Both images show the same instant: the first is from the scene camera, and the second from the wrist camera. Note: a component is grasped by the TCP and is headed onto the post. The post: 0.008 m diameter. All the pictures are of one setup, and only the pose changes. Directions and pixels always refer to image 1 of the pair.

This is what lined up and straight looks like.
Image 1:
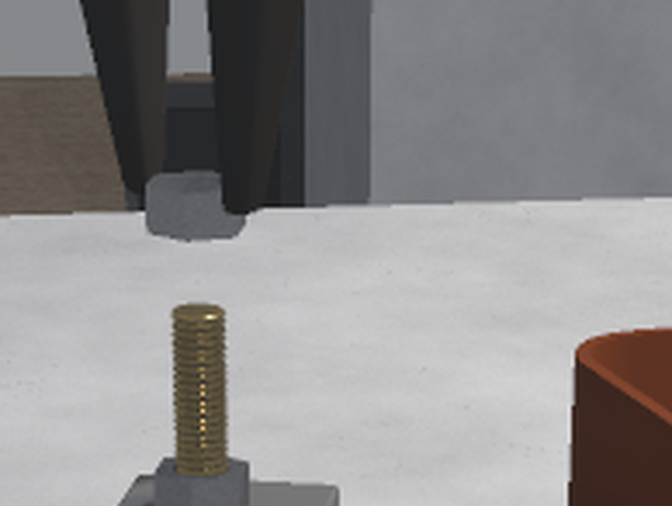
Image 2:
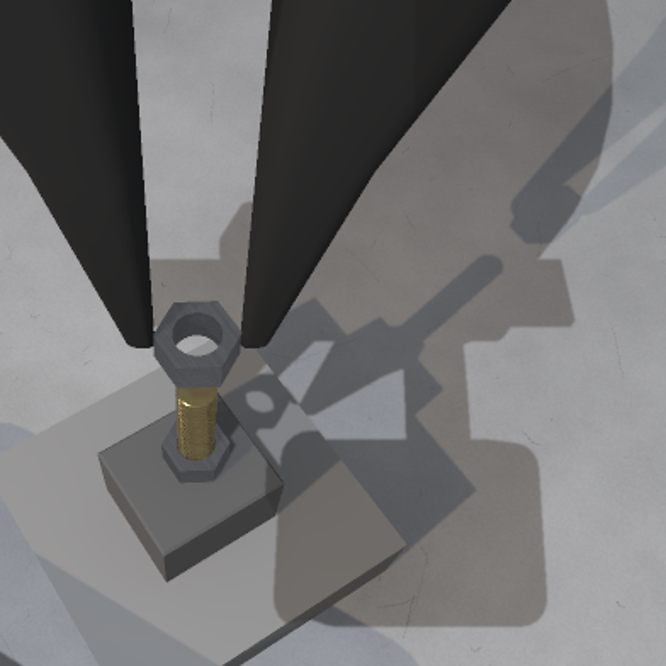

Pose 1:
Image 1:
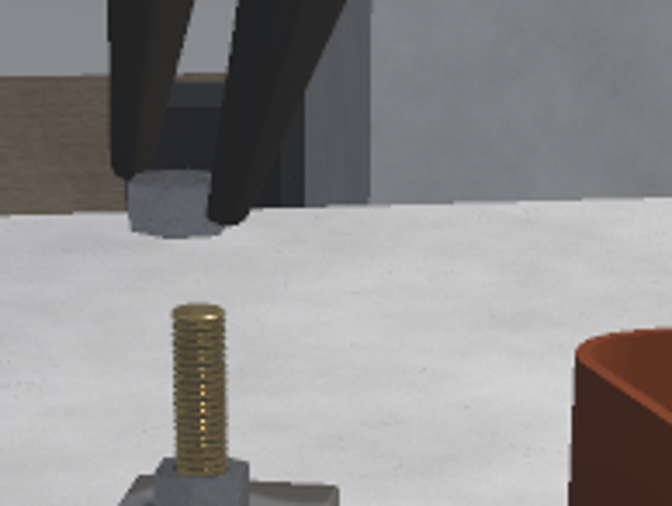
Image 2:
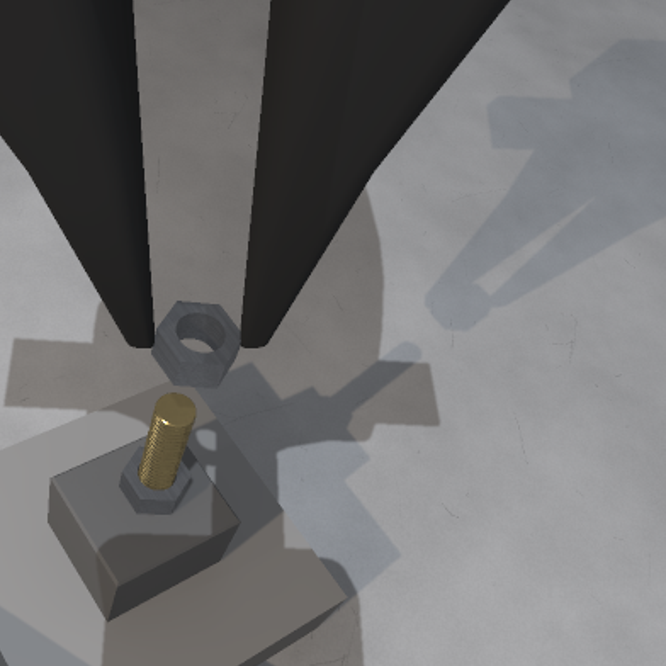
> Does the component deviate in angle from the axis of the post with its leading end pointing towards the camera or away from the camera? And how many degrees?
0°
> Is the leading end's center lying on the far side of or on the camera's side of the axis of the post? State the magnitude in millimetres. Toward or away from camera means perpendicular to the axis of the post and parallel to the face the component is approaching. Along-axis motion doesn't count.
1.2 mm to the camera's side
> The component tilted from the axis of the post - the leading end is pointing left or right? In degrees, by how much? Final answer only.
0°
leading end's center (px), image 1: (180,228)
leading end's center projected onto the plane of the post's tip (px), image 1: (181,312)

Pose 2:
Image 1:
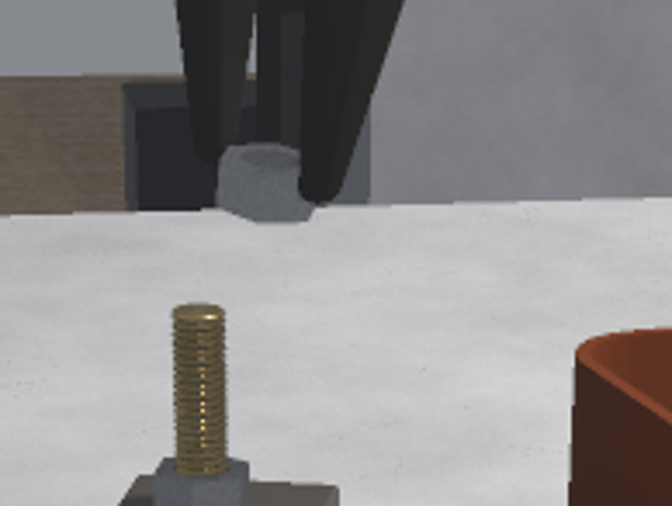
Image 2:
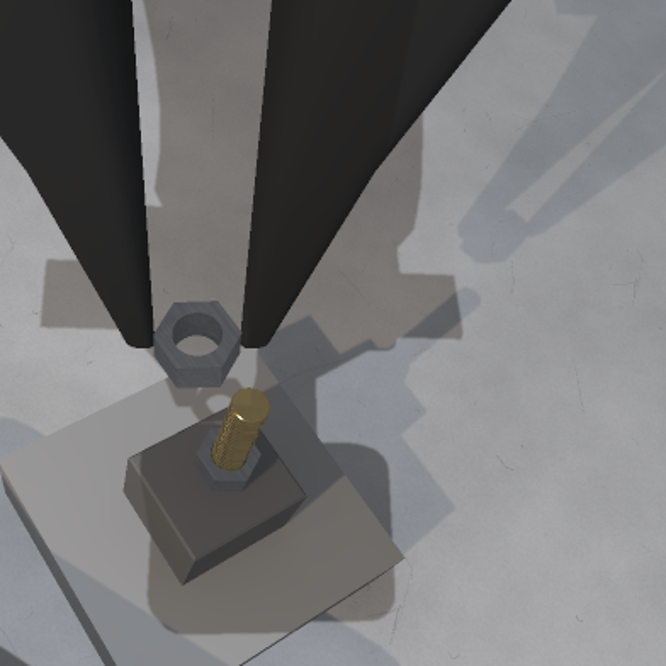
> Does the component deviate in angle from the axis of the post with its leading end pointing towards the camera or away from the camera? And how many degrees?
6° away
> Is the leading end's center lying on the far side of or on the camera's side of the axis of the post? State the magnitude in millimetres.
8.7 mm to the camera's side
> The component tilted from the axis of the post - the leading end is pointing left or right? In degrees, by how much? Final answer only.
5° left
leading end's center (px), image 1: (266,207)
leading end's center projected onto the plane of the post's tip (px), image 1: (267,326)

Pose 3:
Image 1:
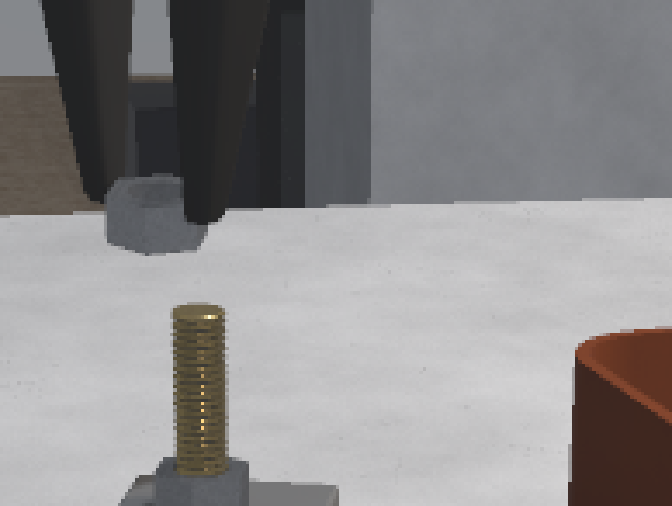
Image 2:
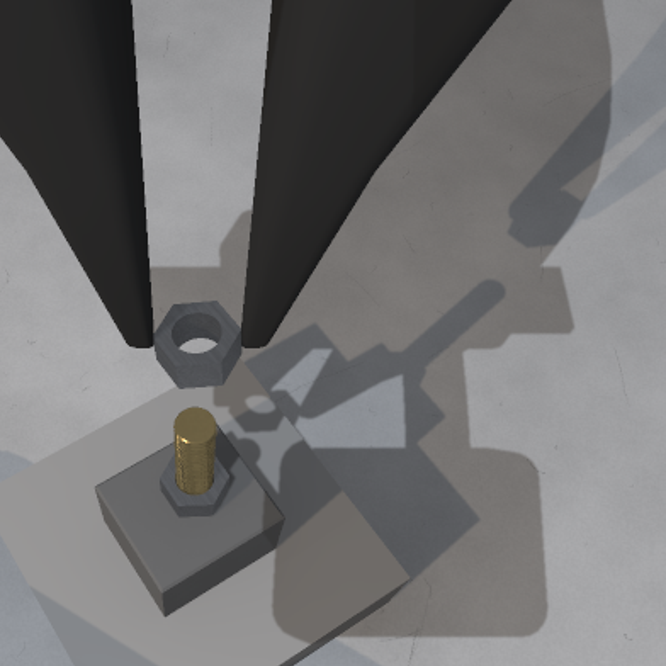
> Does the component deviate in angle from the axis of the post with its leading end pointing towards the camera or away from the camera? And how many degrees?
6° away
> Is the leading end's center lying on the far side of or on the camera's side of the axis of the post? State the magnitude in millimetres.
4.6 mm to the camera's side
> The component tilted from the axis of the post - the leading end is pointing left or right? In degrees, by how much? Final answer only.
1° left
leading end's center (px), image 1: (158,238)
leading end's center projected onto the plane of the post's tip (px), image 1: (160,319)
